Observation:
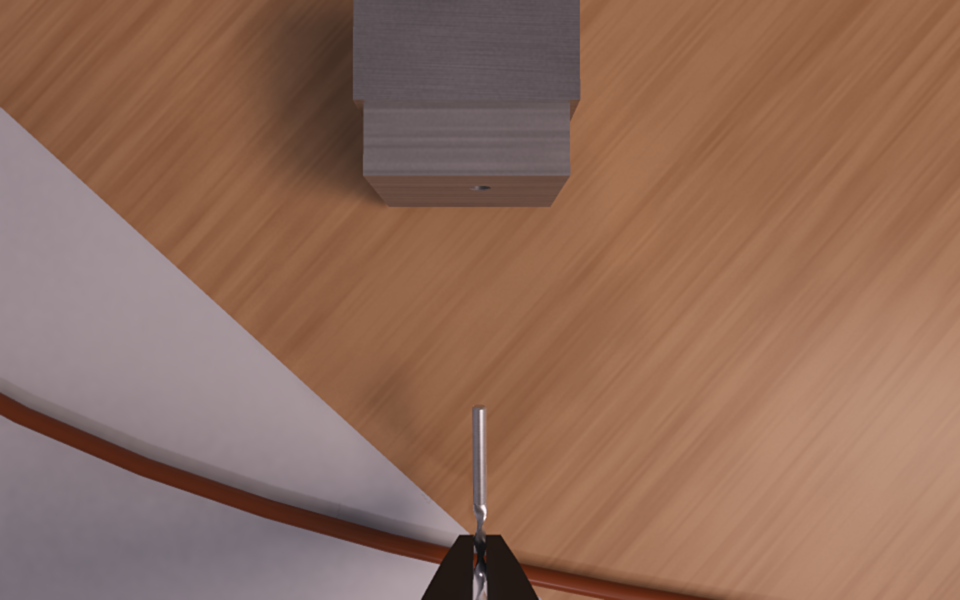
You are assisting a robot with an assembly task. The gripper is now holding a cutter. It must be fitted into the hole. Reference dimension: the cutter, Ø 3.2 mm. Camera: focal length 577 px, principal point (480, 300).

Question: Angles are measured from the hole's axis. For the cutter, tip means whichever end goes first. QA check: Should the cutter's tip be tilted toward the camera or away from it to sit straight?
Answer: The tip should be tilted 10° away from the camera.

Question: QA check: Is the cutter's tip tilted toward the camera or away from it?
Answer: The tip is tilted 10° toward the camera.

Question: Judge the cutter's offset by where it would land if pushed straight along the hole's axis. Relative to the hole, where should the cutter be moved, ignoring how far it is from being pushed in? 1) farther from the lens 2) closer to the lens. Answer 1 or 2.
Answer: 1
